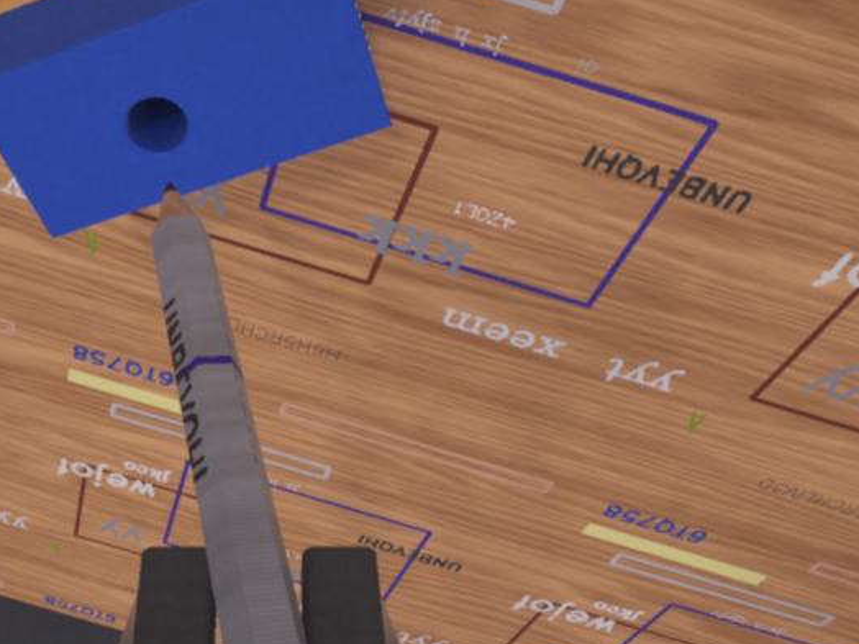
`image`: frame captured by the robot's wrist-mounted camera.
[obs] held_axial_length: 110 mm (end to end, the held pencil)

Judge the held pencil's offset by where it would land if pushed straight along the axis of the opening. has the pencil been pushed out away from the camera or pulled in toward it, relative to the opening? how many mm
pulled in toward the camera, 2 mm

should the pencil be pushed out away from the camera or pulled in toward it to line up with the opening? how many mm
pushed out away from the camera, 2 mm

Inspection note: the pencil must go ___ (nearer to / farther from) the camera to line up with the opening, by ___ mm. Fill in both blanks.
Farther from, 2 mm

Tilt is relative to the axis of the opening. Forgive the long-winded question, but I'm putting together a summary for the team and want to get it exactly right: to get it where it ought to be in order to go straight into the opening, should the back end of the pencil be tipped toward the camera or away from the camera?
Toward

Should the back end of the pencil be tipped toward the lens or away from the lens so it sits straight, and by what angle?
Toward the lens, 6°

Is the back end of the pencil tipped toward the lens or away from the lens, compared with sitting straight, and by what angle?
Away from the lens, 6°

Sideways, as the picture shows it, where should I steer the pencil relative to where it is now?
Further left

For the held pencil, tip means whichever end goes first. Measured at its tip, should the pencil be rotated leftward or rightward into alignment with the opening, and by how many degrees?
Rightward, 10°
